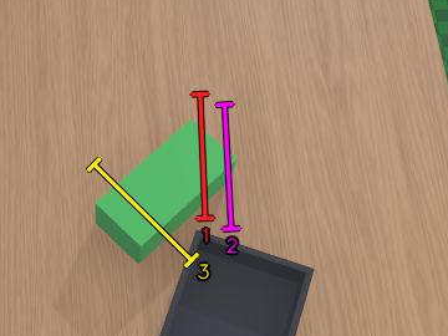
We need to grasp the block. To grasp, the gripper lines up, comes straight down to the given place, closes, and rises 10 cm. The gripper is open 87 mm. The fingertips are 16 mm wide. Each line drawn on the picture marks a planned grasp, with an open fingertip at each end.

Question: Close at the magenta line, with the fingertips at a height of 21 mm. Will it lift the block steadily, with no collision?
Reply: No
